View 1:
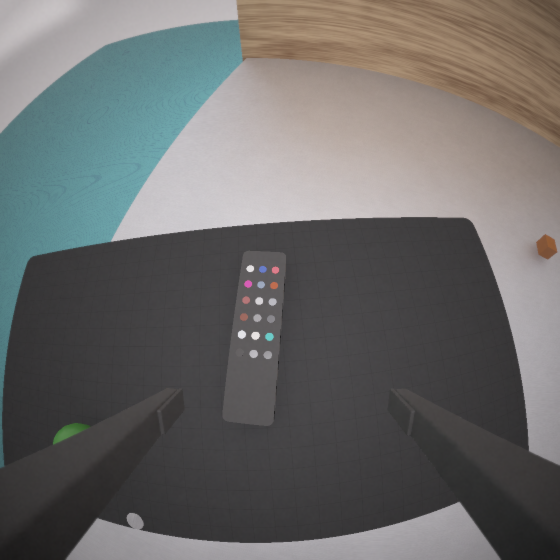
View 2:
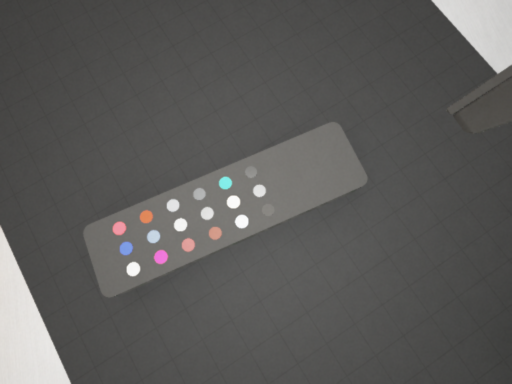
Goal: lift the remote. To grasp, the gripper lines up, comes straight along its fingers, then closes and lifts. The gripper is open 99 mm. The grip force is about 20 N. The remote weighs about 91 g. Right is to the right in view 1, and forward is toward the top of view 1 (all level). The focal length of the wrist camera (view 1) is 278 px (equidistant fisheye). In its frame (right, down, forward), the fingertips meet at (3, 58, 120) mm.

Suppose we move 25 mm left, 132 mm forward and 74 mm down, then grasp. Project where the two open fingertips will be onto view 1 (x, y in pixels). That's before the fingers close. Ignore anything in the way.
(202, 246) and (312, 245)

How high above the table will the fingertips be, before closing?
43 mm

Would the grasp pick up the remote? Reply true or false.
false

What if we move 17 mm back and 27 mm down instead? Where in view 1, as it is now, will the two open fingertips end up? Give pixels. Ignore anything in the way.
(199, 427) and (373, 428)

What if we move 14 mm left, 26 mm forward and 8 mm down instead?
(168, 349) and (353, 352)
